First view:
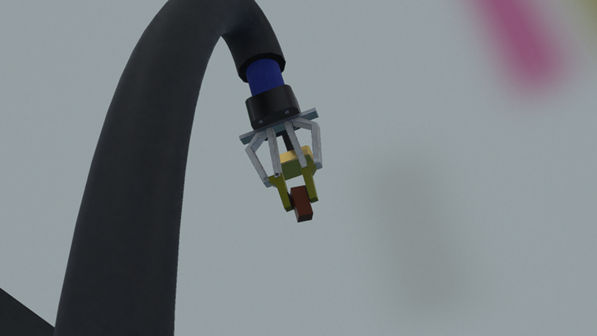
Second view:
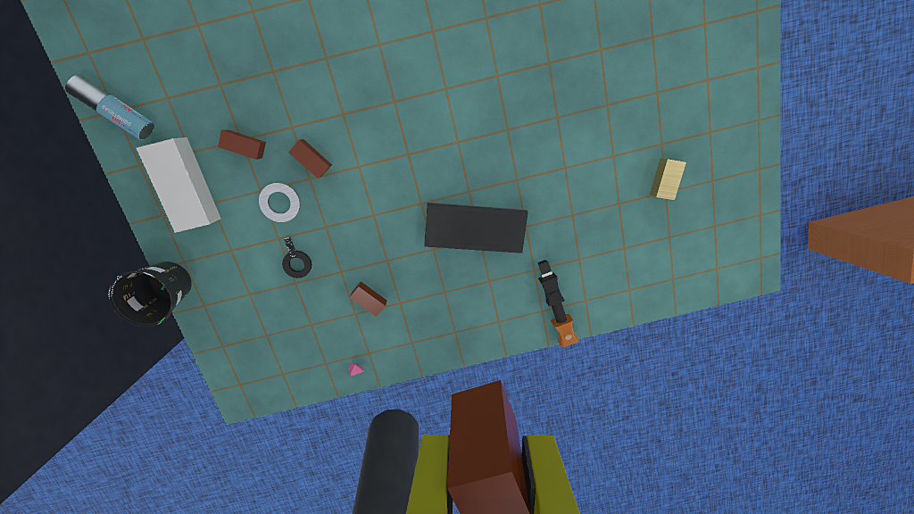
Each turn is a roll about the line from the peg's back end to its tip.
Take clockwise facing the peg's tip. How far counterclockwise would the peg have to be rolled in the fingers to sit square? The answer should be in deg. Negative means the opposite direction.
19.8
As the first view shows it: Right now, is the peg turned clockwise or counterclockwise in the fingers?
clockwise
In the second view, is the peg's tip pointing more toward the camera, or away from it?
away
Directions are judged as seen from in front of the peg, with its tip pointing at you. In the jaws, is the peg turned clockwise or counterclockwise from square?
clockwise
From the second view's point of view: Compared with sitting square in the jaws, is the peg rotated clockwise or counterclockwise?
counterclockwise
